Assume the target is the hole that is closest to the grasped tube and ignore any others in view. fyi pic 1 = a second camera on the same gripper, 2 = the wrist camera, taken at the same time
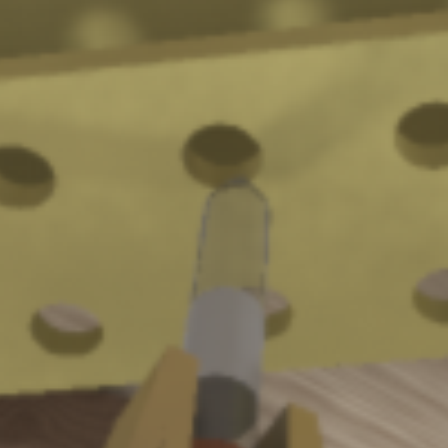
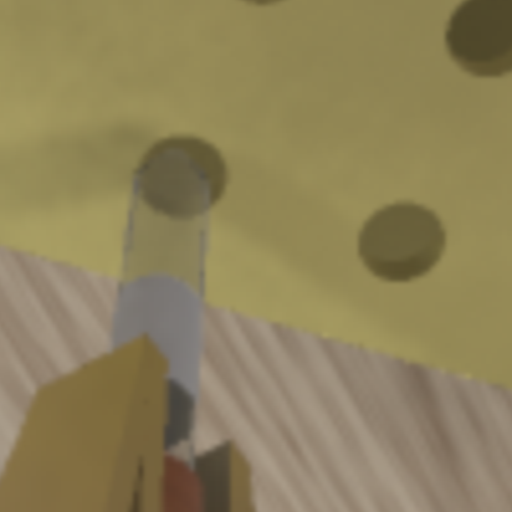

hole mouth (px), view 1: [222, 157]
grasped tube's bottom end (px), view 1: [240, 183]
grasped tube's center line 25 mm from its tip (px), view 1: [231, 270]
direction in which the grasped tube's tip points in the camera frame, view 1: [0.00, -0.46, 0.89]
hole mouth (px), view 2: [181, 176]
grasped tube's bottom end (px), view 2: [174, 155]
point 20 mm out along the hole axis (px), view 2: [185, 240]
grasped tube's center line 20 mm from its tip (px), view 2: [166, 233]
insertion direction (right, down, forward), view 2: [-0.07, -0.36, 0.93]
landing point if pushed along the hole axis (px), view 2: [174, 149]
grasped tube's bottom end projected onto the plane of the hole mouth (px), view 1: [241, 174]
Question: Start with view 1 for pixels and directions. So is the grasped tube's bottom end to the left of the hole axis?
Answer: no
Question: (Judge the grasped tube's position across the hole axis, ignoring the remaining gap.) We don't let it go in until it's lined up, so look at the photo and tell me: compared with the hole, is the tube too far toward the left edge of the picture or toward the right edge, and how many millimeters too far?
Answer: Toward the right edge, 3.3 mm
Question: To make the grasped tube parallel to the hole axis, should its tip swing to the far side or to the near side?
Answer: near side
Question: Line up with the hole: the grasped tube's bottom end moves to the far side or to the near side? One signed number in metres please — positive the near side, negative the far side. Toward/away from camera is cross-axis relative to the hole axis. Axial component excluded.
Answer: 0.0030
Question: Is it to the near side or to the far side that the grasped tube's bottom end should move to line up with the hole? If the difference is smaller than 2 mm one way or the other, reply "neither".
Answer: near side
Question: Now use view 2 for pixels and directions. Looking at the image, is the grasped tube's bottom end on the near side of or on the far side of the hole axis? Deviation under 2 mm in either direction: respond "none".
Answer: near side
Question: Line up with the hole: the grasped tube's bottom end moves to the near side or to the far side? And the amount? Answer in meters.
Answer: 0.0043 m to the far side
